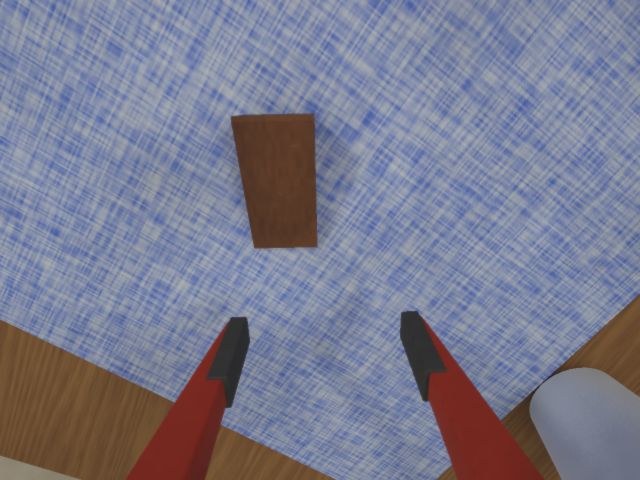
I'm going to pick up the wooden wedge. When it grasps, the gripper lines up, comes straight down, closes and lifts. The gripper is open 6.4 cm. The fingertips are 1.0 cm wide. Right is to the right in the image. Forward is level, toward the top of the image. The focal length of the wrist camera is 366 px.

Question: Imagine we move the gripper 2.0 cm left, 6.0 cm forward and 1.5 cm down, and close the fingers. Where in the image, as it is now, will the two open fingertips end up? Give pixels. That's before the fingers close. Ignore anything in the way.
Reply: [195, 180] and [353, 175]

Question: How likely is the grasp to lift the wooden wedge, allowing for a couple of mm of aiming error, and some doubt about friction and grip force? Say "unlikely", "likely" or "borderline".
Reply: unlikely
